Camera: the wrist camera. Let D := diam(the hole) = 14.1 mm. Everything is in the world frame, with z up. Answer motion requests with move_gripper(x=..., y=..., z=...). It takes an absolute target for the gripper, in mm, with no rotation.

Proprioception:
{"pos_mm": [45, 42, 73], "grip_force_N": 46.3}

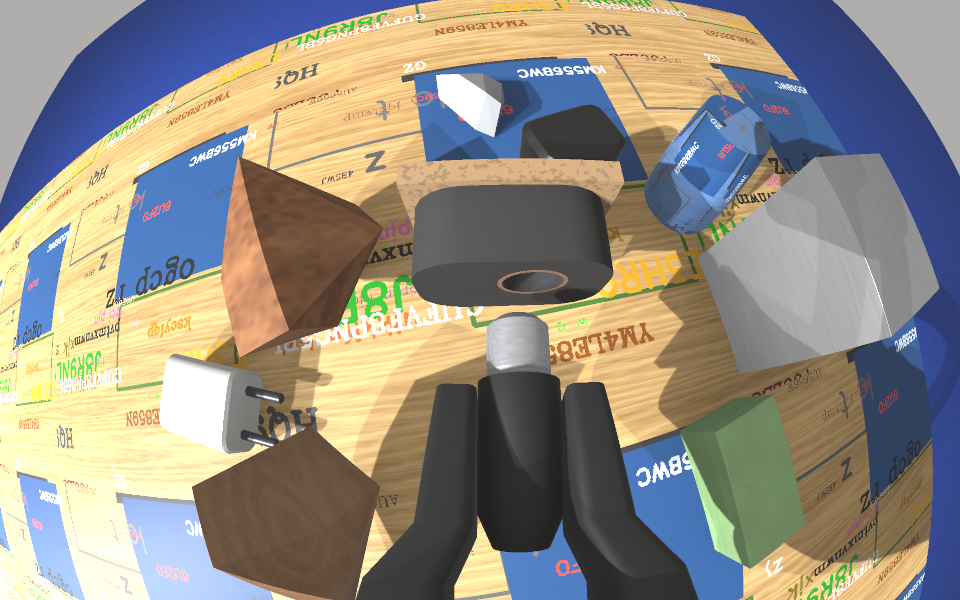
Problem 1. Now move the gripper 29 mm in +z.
move_gripper(x=45, y=42, z=102)
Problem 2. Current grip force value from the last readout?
46.3 N
